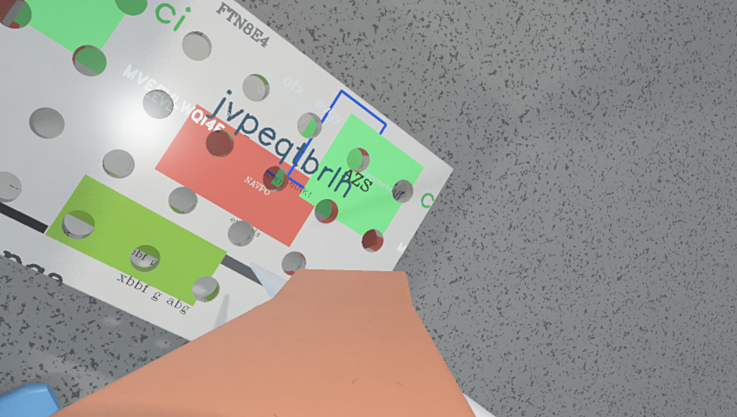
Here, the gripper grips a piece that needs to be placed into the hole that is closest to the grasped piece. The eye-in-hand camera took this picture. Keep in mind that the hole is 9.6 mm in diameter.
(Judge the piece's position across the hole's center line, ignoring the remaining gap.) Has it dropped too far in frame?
Yes
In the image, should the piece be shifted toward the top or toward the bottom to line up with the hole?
Toward the top
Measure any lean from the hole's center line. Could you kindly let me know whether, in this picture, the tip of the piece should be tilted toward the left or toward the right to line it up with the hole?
The tip should be tilted toward the right.
